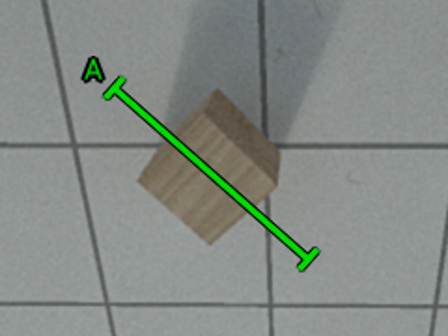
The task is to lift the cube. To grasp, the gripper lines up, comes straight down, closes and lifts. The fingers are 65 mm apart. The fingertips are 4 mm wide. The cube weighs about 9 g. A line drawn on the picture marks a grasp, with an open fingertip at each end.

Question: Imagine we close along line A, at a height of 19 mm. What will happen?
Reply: It's held firmly, and lifts cleanly.
